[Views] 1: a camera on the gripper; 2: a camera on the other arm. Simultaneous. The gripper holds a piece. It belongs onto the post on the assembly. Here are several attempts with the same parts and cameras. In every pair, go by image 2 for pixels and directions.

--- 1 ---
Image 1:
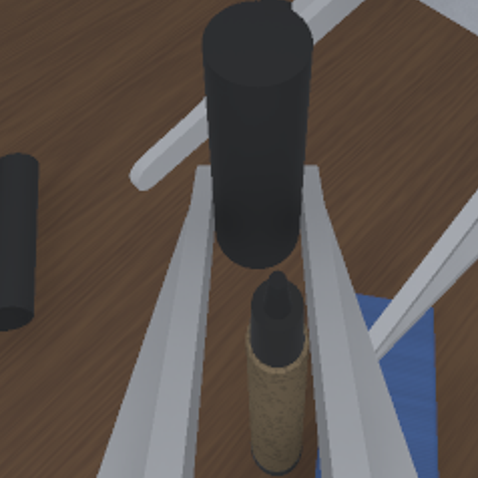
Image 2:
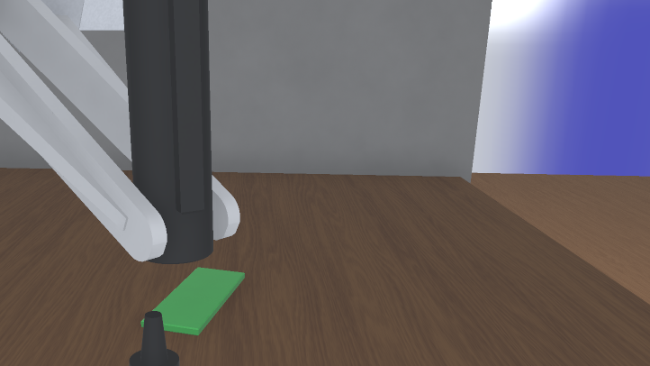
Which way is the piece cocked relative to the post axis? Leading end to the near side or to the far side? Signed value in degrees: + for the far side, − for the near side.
-1
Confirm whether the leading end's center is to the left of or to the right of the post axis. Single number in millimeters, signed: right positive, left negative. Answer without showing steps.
5
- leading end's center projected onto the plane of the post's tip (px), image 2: (176, 313)

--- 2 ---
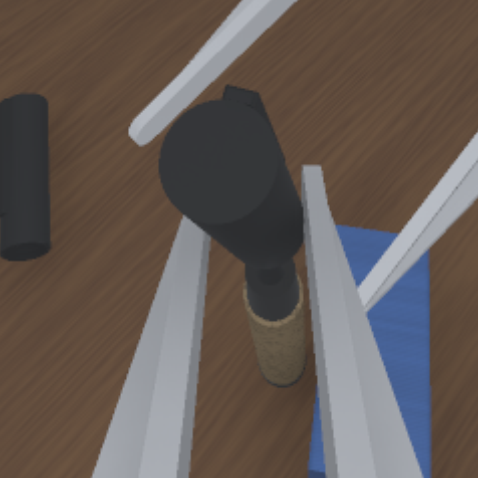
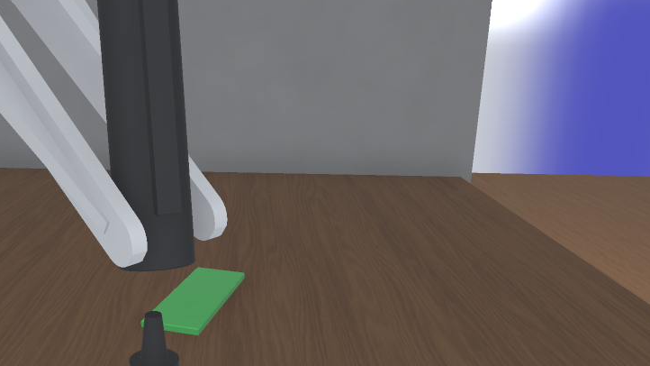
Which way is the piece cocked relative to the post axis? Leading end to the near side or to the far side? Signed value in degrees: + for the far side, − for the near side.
-11
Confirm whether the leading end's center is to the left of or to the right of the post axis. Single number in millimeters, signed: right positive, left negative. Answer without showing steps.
1
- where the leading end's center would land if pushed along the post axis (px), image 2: (158, 317)

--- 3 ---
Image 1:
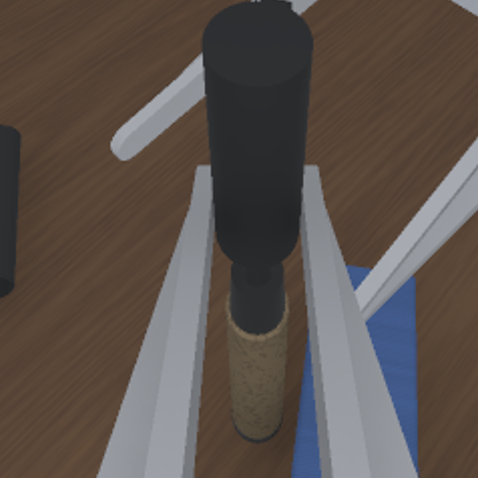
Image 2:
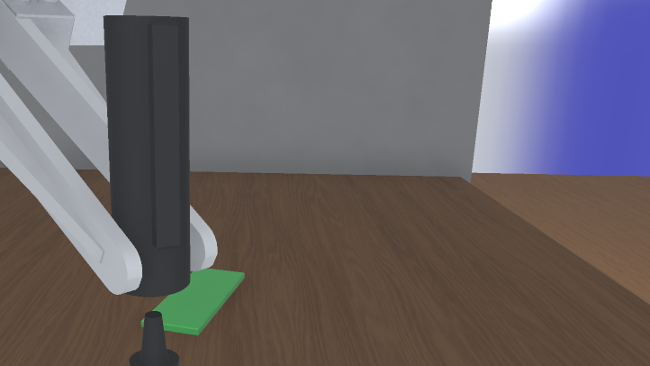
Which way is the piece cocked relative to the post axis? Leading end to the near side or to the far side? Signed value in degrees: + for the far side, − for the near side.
0
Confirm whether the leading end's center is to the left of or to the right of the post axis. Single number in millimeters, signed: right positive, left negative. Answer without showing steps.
0
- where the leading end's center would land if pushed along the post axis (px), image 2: (153, 314)
